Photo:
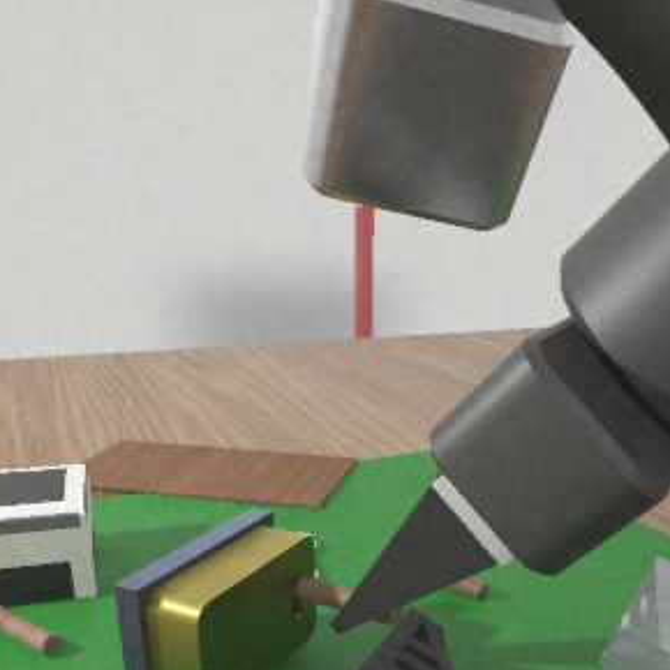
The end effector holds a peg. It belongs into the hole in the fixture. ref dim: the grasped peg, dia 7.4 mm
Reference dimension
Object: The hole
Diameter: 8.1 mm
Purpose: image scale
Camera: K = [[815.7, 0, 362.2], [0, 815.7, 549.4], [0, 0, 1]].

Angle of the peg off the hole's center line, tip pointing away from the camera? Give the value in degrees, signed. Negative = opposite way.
3
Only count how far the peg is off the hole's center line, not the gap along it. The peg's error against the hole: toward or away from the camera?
Toward
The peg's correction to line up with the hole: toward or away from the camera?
Away
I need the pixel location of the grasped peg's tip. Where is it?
(301, 587)
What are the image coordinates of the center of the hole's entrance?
(297, 605)
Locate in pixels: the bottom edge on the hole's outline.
(294, 616)
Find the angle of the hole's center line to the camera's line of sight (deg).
62
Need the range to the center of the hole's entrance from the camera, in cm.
26.9 cm
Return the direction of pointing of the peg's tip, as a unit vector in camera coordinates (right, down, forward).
[-0.86, -0.21, 0.47]
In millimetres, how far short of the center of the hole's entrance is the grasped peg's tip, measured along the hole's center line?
1 mm
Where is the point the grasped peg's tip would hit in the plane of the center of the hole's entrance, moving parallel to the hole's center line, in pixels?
(297, 586)
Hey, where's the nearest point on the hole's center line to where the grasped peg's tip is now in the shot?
(301, 605)
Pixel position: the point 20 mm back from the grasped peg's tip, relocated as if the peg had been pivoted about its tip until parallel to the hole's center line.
(355, 600)
